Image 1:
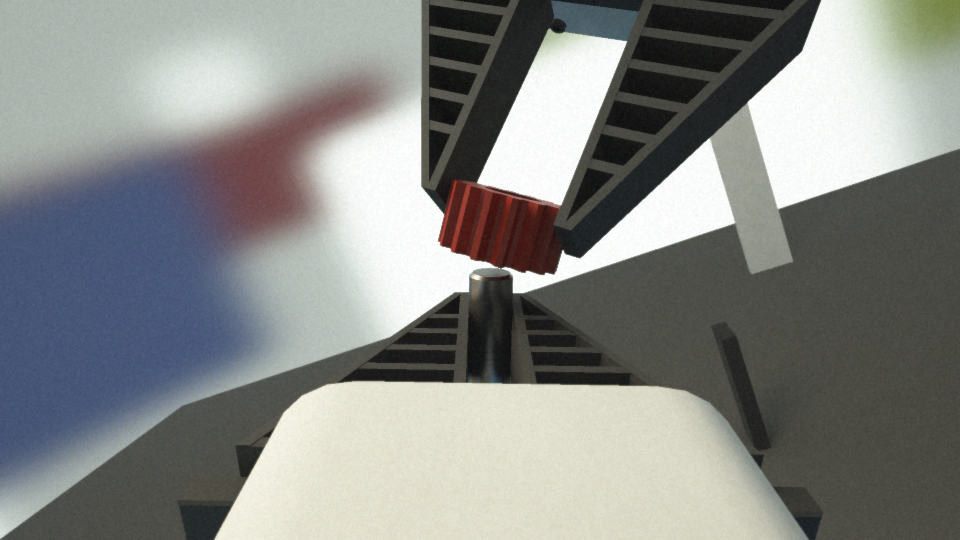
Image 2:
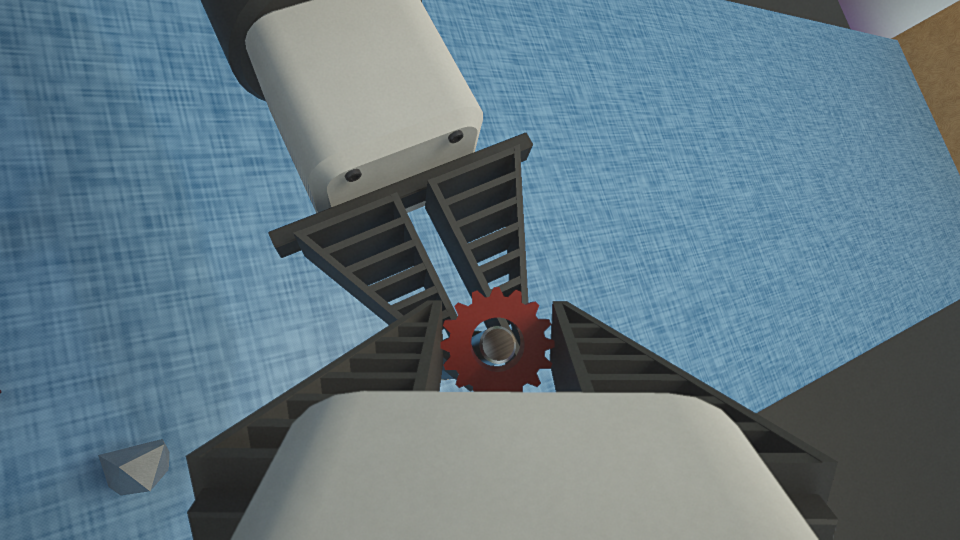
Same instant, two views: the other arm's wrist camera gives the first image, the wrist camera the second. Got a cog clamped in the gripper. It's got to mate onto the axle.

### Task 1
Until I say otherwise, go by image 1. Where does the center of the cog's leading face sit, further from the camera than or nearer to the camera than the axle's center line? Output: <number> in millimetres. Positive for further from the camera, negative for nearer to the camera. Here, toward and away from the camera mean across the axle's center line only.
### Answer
-1.2
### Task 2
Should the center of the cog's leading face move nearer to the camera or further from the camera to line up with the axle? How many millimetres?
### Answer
further, 1.2 mm
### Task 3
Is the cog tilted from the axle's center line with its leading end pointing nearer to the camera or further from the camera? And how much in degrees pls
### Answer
nearer, 3 degrees
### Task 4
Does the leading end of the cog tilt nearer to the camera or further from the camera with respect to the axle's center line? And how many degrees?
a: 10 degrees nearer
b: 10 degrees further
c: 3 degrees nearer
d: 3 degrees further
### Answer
c
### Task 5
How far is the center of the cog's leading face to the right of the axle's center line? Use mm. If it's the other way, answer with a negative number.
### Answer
+1.3
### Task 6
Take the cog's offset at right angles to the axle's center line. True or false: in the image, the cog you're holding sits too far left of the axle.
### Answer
False
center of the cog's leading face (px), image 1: (497, 256)
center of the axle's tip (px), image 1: (491, 272)
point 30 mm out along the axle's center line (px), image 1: (493, 144)
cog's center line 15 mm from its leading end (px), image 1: (513, 194)
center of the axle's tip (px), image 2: (498, 344)
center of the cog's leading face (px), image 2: (495, 341)
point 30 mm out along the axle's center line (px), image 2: (526, 334)
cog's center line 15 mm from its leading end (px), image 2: (497, 344)
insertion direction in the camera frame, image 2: [-0.17, 0.20, 0.96]
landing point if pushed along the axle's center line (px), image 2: (492, 342)
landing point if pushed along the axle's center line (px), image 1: (496, 273)
